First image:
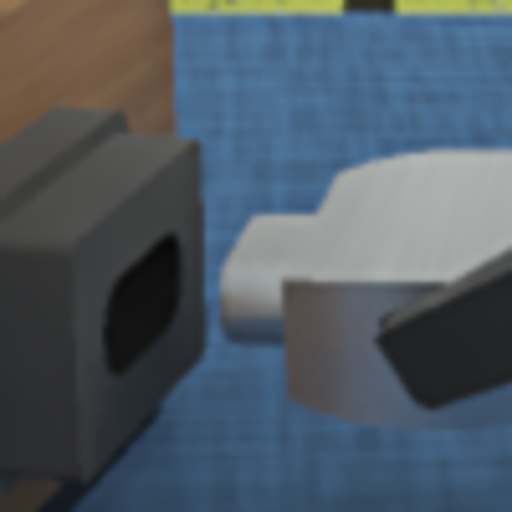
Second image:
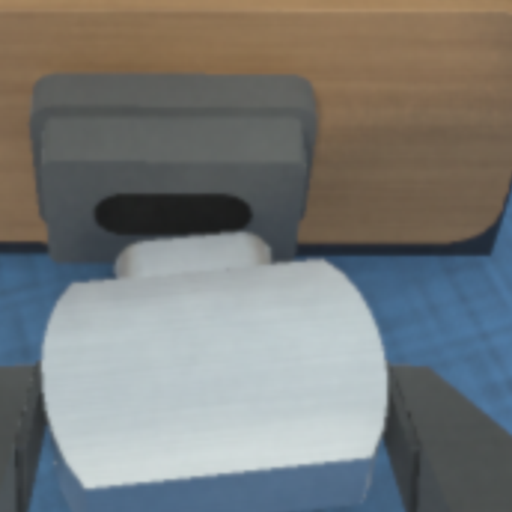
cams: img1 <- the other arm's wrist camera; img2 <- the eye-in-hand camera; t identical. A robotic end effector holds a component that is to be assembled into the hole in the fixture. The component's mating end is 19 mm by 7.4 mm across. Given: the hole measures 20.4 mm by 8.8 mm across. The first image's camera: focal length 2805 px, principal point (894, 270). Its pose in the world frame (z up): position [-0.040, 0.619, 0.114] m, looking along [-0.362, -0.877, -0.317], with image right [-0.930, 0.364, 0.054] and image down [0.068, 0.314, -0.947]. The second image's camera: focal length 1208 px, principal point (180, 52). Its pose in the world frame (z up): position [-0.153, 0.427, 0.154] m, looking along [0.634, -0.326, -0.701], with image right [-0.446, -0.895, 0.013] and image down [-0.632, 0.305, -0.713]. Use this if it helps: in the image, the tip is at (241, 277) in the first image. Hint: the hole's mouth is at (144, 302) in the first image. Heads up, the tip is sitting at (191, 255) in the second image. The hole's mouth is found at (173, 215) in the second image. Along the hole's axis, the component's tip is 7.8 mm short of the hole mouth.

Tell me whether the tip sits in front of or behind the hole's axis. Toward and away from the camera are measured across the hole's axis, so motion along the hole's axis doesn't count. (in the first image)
behind

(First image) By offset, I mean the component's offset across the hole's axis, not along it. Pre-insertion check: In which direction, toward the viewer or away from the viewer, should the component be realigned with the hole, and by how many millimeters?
Toward the viewer, 1.4 mm

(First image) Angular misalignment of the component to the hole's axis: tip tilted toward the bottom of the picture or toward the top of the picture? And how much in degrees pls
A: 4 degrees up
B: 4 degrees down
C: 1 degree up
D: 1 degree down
B

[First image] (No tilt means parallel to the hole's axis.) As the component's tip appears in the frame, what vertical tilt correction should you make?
Tip tilted up

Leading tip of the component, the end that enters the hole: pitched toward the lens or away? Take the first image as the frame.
Toward the lens

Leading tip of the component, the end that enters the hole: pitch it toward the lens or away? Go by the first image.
Away
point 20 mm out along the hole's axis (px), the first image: (373, 321)
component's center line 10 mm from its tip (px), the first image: (357, 279)
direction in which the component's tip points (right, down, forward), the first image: [-1.00, -0.02, -0.03]
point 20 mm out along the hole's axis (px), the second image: (173, 352)
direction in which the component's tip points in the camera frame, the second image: [-0.12, -0.68, 0.73]
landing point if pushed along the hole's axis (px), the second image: (190, 204)
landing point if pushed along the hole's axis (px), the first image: (152, 270)

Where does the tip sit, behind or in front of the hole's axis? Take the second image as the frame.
in front

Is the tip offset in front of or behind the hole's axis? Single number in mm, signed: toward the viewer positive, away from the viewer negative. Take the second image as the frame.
2.1
